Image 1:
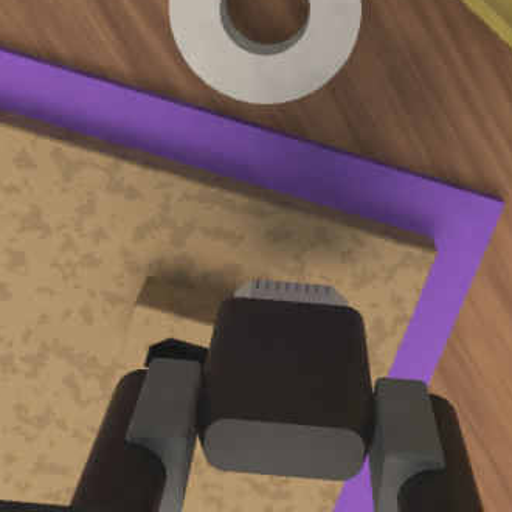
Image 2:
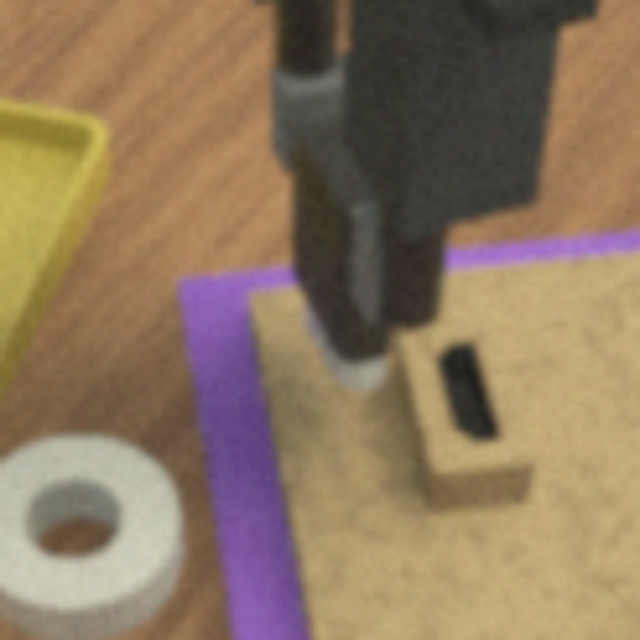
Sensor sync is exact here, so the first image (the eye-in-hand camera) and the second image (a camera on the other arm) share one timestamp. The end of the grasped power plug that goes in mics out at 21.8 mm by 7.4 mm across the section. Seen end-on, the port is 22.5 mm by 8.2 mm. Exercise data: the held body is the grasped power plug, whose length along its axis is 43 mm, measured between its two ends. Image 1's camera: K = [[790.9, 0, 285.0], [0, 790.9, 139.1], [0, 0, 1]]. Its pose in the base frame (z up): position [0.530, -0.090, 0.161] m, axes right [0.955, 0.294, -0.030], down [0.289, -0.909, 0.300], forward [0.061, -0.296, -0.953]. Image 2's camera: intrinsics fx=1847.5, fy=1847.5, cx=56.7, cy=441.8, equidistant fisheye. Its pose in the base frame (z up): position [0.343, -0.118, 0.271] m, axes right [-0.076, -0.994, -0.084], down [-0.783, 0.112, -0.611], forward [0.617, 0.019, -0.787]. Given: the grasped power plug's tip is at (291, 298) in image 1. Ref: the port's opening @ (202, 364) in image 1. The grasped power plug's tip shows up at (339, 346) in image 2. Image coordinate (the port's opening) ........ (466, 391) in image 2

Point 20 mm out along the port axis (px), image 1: (188, 429)

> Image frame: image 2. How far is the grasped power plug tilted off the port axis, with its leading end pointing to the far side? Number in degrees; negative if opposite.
0
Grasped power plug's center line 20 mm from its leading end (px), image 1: (288, 357)
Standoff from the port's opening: 0.11 cm
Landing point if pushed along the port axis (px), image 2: (339, 350)

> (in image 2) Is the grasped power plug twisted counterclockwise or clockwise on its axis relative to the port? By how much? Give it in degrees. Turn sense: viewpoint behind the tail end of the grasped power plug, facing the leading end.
13° counterclockwise

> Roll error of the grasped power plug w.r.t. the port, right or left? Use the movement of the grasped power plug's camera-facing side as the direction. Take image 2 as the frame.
Right
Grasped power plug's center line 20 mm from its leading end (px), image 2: (343, 267)

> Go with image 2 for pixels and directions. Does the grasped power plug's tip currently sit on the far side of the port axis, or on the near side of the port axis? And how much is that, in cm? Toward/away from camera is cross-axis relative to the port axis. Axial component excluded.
0.65 cm to the far side

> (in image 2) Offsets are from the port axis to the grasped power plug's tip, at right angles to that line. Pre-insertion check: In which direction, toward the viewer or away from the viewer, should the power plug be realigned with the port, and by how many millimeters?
Toward the viewer, 6.5 mm
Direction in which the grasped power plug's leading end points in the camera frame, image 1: [0.03, -0.30, 0.95]
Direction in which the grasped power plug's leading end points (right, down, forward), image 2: [0.08, 0.61, 0.79]
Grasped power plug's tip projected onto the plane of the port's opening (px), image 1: (291, 295)
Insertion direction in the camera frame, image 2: [0.08, 0.61, 0.79]

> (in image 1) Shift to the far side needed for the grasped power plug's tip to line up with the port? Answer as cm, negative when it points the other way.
+1.81

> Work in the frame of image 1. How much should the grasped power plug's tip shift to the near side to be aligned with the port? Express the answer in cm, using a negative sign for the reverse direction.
-1.81
